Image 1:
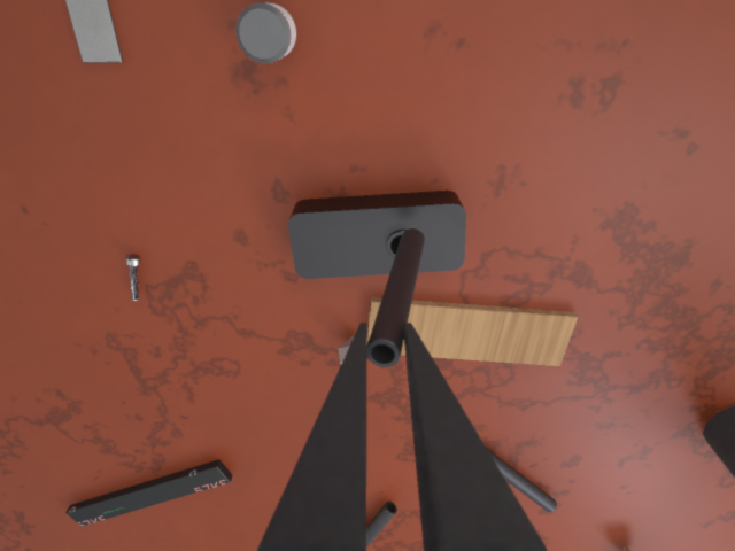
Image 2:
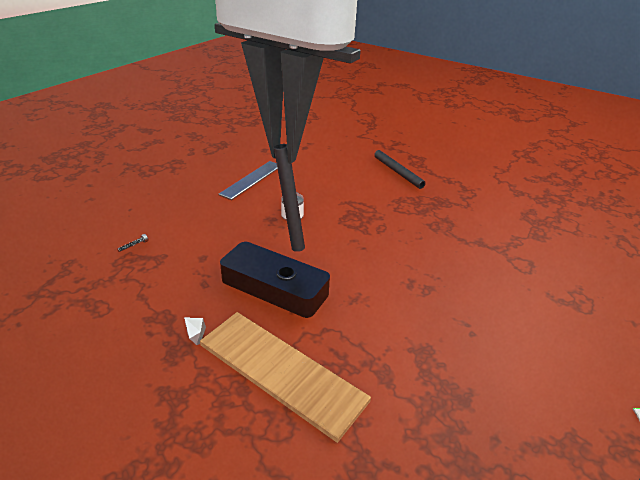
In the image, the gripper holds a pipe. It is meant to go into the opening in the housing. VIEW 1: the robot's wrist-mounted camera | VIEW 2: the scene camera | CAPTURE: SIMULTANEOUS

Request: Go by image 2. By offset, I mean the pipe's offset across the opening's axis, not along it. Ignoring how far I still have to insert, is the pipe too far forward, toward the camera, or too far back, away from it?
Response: It's too far back.
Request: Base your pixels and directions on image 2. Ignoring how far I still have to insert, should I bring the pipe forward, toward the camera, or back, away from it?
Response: I should bring it forward.
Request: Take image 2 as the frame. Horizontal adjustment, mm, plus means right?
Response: -9.5 mm
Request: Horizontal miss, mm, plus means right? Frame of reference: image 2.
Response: 9.5 mm
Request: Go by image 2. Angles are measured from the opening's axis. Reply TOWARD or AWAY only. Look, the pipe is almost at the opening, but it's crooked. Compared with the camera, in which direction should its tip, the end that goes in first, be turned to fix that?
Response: AWAY
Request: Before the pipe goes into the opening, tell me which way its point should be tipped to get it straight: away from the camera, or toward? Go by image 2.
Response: Away
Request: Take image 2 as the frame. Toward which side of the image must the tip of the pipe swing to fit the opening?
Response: Left
